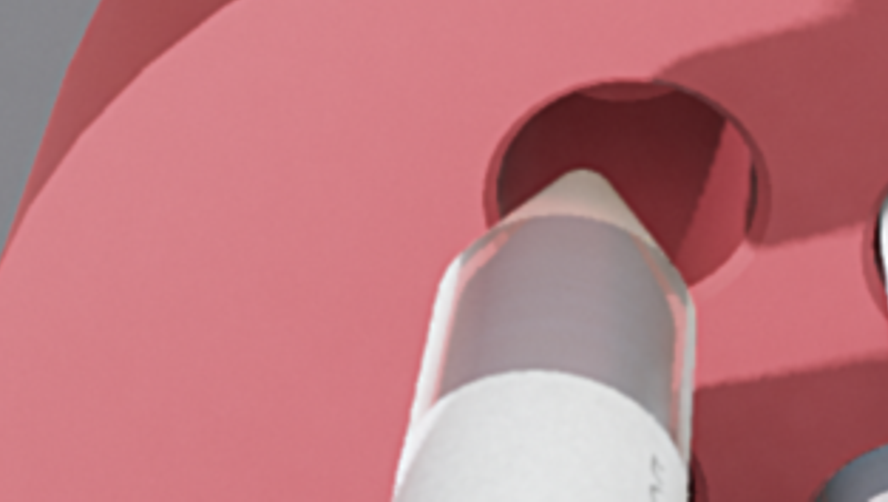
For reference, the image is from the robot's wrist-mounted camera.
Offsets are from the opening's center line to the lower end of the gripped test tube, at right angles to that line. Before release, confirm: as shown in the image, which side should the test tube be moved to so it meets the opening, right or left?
Right

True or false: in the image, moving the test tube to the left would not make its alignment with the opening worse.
False

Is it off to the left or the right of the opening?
left

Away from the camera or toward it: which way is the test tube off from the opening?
toward

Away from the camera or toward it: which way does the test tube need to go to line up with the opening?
away

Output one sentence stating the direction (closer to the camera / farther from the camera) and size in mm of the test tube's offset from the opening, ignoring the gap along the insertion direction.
The test tube is 1.3 mm closer to the camera.

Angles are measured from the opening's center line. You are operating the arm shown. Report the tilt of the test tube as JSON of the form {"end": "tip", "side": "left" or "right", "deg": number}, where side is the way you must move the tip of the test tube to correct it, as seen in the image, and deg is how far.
{"end": "tip", "side": "left", "deg": 4}

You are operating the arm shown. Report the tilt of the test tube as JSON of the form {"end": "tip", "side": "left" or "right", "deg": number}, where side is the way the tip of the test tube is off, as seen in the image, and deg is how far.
{"end": "tip", "side": "right", "deg": 4}

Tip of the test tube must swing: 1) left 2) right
1
